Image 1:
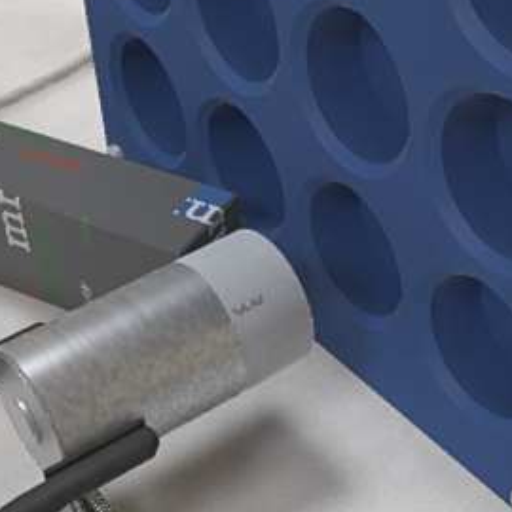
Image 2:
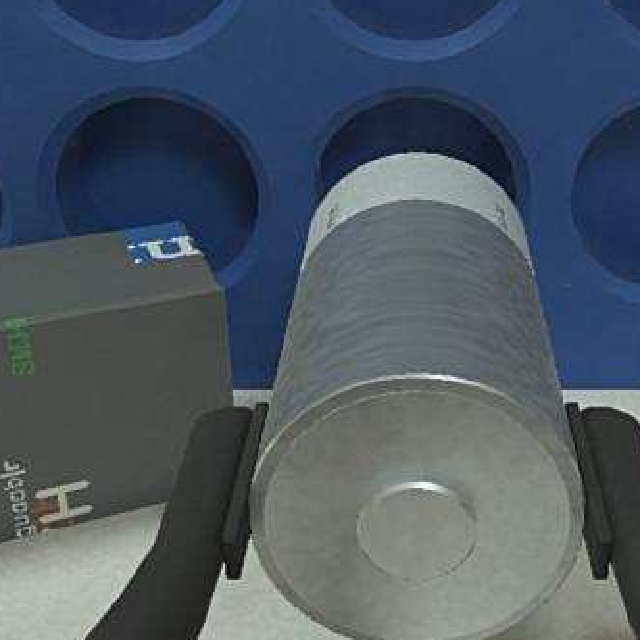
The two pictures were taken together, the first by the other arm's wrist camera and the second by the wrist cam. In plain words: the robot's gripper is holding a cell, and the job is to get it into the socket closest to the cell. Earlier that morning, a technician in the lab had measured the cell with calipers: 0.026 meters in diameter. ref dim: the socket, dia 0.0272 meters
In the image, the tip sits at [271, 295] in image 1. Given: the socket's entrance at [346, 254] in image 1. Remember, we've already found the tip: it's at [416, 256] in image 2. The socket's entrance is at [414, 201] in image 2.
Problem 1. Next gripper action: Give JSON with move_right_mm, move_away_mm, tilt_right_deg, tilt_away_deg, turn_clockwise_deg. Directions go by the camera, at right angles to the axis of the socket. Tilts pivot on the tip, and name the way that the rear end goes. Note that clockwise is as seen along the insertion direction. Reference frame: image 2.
{"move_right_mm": -0.3, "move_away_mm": 0.0, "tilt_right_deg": 0, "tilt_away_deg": 0, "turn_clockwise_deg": 0}
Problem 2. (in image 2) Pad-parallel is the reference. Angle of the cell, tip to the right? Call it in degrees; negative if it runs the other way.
0
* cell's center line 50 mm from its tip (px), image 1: [28, 420]
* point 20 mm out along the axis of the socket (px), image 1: [259, 299]
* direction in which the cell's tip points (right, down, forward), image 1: [0.81, -0.45, 0.38]
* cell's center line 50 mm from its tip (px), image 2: [417, 523]
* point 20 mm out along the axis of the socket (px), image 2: [414, 264]
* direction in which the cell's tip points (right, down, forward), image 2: [0.00, -0.41, 0.91]
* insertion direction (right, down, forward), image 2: [0.00, -0.41, 0.91]
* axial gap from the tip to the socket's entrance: 17.7 mm
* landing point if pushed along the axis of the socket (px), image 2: [417, 201]
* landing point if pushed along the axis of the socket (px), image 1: [347, 255]
